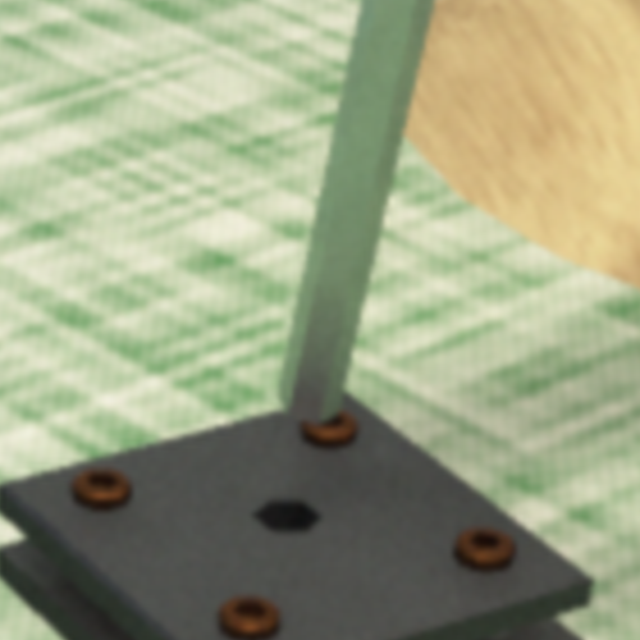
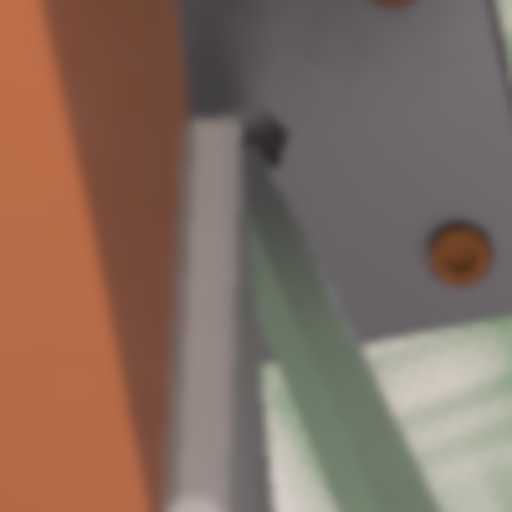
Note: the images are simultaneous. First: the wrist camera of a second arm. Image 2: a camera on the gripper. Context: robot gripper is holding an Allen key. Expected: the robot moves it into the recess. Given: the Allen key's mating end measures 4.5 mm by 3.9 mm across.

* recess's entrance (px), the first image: (287, 516)
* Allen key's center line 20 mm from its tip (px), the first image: (362, 160)

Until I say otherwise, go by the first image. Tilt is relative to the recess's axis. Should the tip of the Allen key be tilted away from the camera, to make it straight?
No

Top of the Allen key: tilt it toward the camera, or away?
Away

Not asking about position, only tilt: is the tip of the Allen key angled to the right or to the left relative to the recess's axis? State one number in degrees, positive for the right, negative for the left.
-7

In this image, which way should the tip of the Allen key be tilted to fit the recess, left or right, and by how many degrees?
Right, 7 degrees
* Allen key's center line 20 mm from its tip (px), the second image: (295, 303)
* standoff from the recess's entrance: 8.3 mm

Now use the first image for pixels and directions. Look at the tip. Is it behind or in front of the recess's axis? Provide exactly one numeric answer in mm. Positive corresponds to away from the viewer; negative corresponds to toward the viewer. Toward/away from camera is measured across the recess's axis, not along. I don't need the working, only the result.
0.7

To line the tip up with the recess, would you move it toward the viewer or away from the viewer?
toward

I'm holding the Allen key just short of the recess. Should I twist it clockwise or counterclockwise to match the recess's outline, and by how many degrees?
Counterclockwise, 12 degrees.
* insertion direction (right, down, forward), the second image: [-0.01, -0.57, 0.82]
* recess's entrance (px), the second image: (250, 141)
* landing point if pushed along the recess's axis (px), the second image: (245, 125)
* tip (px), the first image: (307, 406)
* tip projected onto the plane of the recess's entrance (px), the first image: (299, 512)
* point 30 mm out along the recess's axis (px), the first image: (315, 109)
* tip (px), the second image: (238, 176)
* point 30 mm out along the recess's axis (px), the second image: (224, 355)

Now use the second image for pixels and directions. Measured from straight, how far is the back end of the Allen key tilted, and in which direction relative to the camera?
4°, toward the camera

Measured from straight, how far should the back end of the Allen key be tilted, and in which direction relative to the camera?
4°, away from the camera
